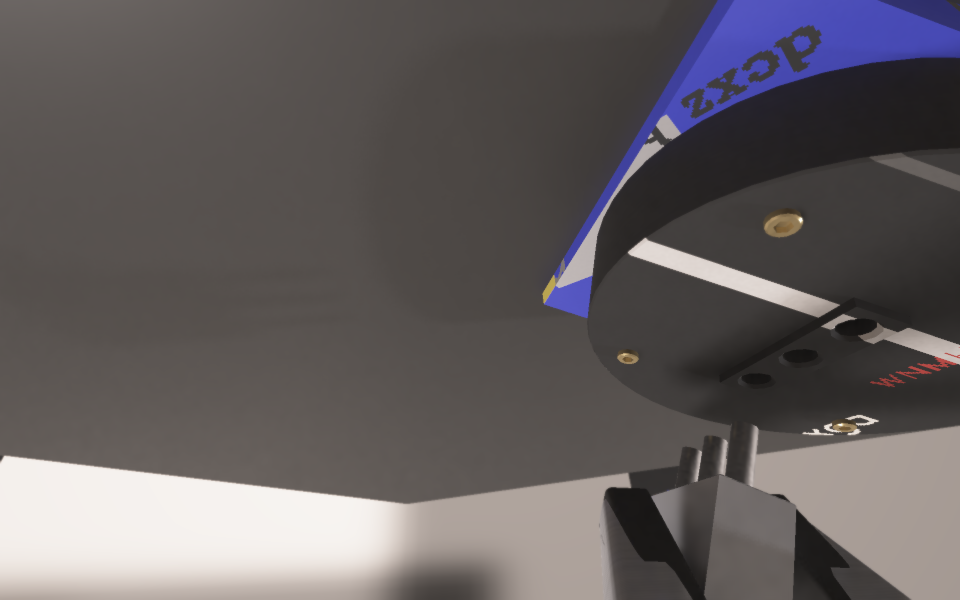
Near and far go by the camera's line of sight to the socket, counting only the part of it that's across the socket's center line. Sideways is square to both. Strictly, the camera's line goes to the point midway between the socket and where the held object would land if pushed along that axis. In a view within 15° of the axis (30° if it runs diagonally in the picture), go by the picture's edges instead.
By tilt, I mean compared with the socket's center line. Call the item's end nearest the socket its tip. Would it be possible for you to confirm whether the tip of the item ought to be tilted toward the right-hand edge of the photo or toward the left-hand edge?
It ought to be tilted toward the left-hand edge.

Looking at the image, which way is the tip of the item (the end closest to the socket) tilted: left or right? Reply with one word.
right

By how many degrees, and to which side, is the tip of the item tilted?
10° to the right

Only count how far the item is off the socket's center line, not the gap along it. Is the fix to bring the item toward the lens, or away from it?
Toward the lens, 16.0 mm.

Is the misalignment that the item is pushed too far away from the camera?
Yes

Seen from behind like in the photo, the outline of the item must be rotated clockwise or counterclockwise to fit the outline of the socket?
clockwise

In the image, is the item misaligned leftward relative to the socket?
Yes
